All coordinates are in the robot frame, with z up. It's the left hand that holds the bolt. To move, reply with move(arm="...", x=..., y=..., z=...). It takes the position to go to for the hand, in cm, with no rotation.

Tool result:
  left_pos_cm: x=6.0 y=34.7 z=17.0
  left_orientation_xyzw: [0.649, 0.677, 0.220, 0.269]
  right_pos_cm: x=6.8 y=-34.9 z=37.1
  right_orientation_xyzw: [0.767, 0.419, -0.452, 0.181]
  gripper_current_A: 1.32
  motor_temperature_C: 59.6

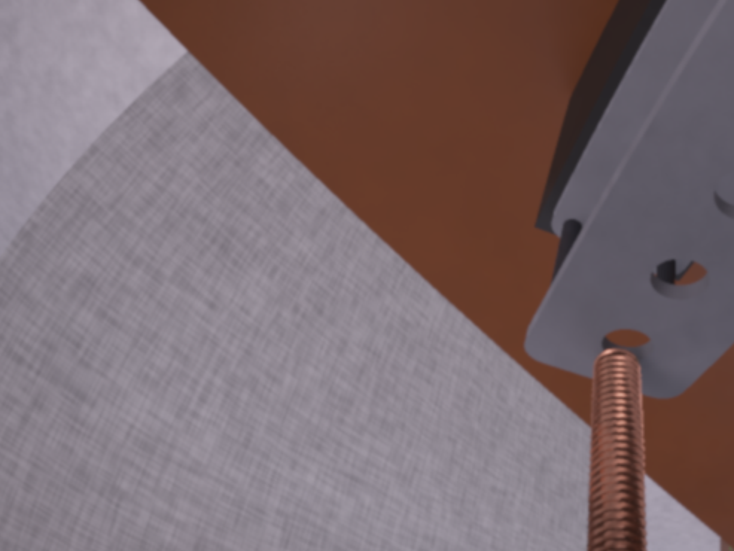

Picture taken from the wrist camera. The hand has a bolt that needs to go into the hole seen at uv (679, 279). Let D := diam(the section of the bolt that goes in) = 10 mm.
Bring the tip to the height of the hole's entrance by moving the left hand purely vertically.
move(arm="left", x=6.0, y=34.7, z=16.9)
